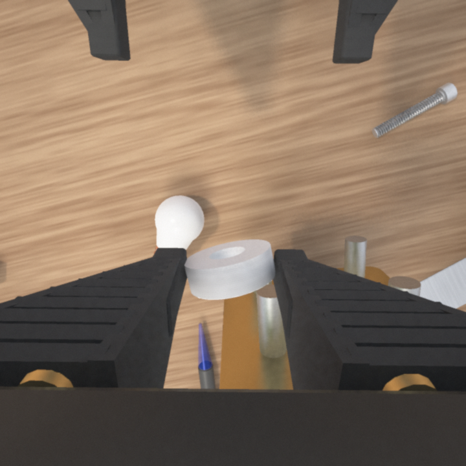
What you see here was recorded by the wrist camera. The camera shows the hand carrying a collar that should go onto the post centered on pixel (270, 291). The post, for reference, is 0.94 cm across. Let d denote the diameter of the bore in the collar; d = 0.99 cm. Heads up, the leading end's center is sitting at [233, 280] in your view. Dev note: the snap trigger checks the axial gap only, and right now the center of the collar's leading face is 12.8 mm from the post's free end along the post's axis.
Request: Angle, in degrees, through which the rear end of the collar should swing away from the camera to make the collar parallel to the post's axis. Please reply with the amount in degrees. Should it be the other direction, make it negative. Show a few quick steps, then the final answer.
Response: If it were straight, the collar would be seen about 64° from end-on
It's seen about 70° from end-on
Its rear end leans 70 - 64 = 6° further from the camera, so its leading end points nearer to the camera
Answer: -6
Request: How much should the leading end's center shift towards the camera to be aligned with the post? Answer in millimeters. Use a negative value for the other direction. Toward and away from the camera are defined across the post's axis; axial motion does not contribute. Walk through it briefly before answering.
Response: Leading end at [233, 280], post at [270, 291]
Gap along the axis ≈ 12.8 mm
Pushed straight on, it lands at [236, 321]
Its miss has a component of 28.6 px nearer to the camera
Scale that way ≈ 1.7 px/mm
Offset = 28.6 / 1.7 = 16.8 mm
Answer: -16.8
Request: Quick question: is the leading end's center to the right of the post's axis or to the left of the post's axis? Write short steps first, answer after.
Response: Leading end at [233, 280], post at [270, 291]
Gap along the axis ≈ 12.8 mm
Pushed straight on, it lands at [236, 321]
Its miss has a component of 35.5 px to the left
Scale that way ≈ 3.26 px/mm
Offset = 35.5 / 3.26 = 10.9 mm
Answer: left
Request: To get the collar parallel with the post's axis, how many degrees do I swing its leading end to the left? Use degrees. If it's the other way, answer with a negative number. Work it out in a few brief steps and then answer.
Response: Leading end at [233, 280]
10 mm back along its center line: [225, 245]
If it were straight, that would be at [230, 246]
The difference has a component of 5.5 px to the left
At about 3.78 px/mm, that's 5.5 / 3.78 = 1.5 mm
Its rear end leans asin(1.5 / 10) = 9° that way, so its leading end points to the right
Answer: 9
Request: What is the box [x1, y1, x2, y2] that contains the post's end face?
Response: [256, 284, 285, 298]
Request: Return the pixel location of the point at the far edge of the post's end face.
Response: [269, 284]
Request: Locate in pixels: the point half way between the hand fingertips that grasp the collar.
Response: [230, 264]
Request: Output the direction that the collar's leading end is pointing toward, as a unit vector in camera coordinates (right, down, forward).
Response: [0.21, 0.96, 0.20]
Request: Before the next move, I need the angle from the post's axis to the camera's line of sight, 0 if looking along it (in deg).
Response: 62°
